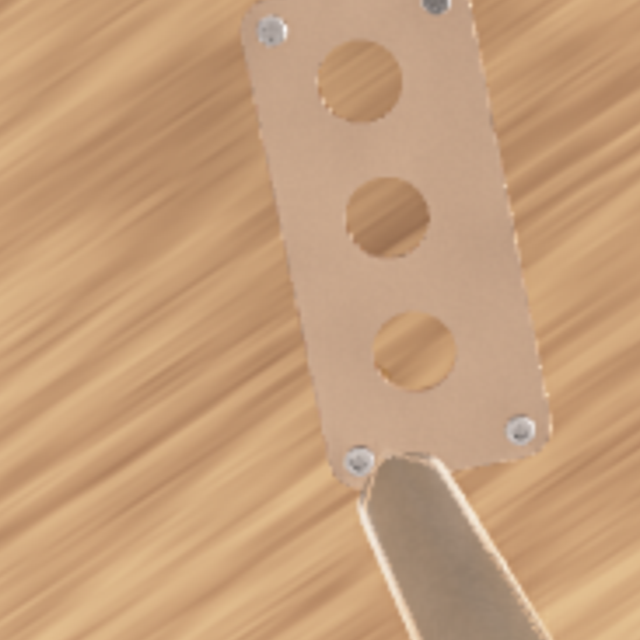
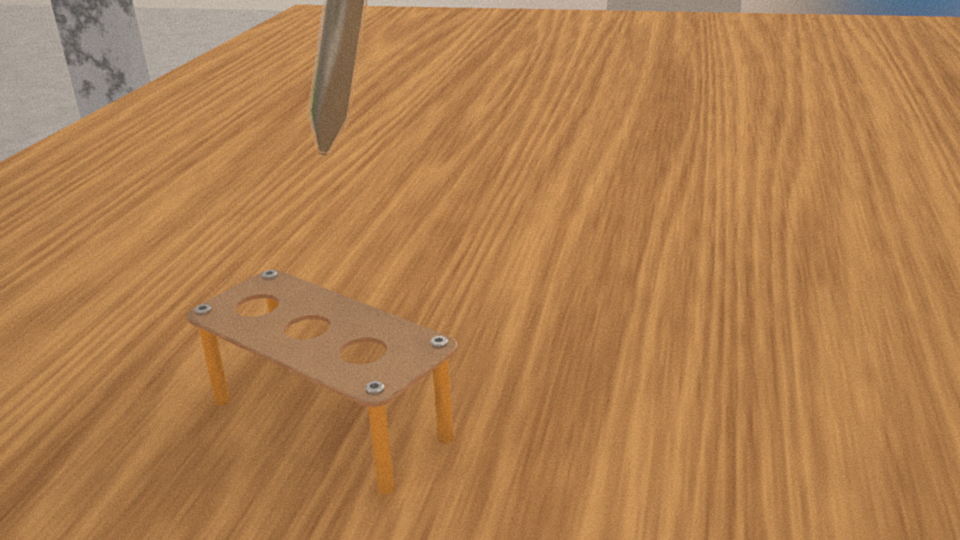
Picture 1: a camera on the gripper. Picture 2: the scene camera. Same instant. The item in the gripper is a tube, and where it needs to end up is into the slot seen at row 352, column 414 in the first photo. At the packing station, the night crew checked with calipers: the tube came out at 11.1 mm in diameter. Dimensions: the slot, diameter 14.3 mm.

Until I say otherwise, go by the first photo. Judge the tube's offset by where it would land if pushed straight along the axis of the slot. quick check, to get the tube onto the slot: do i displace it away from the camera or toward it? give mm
away from the camera, 8.6 mm
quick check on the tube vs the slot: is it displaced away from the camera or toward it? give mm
toward the camera, 8.6 mm
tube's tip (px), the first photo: (386, 461)
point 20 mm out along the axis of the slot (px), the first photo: (406, 399)
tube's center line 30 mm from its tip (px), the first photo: (456, 594)
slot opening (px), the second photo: (362, 350)
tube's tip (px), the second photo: (323, 154)
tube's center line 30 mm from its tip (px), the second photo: (339, 41)
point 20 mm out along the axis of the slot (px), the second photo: (355, 292)
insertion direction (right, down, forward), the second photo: [0.03, 0.88, 0.48]
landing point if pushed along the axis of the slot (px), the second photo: (346, 339)
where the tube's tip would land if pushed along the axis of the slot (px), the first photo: (415, 302)
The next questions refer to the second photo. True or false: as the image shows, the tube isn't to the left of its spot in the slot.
False
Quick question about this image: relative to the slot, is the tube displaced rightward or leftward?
It's displaced leftward.
